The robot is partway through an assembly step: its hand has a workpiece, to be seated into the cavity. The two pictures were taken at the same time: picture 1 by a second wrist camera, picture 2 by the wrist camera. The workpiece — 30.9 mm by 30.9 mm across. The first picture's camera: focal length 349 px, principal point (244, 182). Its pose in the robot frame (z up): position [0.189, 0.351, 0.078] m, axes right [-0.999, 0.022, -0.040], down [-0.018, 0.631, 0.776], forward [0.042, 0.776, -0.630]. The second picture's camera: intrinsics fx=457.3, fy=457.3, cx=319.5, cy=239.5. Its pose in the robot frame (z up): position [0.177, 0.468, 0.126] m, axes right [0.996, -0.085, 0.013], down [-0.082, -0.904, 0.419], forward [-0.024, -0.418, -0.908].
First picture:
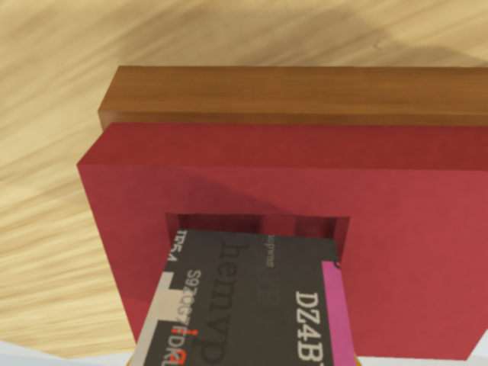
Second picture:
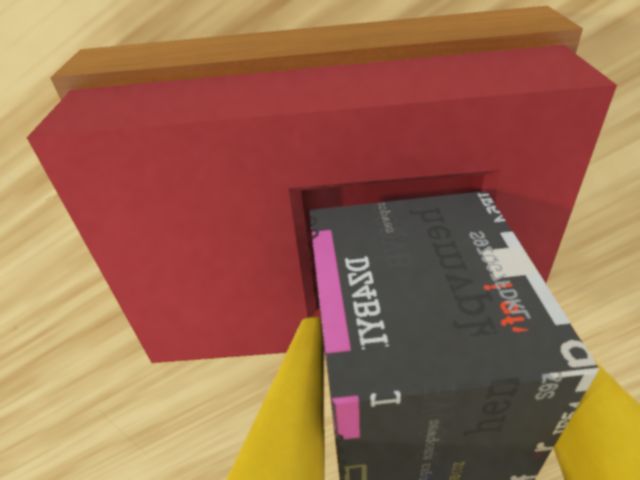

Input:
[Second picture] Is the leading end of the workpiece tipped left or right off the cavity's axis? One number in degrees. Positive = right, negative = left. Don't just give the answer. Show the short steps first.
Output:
Leading end at (394, 263)
30 mm back along its center line: (437, 403)
If it were straight, that would be at (427, 405)
The difference has a component of 10.2 px right
At about 6.92 px/mm, that's 10.2 / 6.92 = 1.5 mm
Its rear end leans asin(1.5 / 30) = 3° that way, so its leading end points left
Final answer: -3
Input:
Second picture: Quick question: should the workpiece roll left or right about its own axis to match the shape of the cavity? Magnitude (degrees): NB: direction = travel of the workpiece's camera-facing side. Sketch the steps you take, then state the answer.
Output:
Across its leading end, its midline runs from (318, 271) to (470, 255)
Matched to the cavity, that would run from (318, 272) to (470, 254)
So it's rolled about 1° right
Final answer: left, 1°
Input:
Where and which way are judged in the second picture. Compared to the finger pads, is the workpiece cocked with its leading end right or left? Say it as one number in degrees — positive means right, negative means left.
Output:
-5
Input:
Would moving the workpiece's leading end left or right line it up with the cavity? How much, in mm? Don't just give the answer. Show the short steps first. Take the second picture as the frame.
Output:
Leading end at (394, 263), cavity at (391, 256)
Gap along the axis ≈ 1.9 mm
Pushed straight in, it lands at (393, 256)
Its miss has a component of 1.2 px right
Scale that way ≈ 5.07 px/mm
Offset = 1.2 / 5.07 = 0.2 mm
Final answer: left, 0.2 mm
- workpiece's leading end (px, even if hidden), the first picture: (254, 283)
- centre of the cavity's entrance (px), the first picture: (255, 276)
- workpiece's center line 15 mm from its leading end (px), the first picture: (248, 347)
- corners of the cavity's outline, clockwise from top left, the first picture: (175, 219), (339, 223), (320, 321), (191, 317)
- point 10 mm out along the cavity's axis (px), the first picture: (254, 314)
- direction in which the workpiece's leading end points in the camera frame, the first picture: [0.09, -0.57, 0.82]
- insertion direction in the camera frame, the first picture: [0.04, -0.57, 0.82]
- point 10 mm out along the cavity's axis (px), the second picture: (400, 293)
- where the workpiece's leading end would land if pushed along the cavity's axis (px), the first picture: (254, 276)
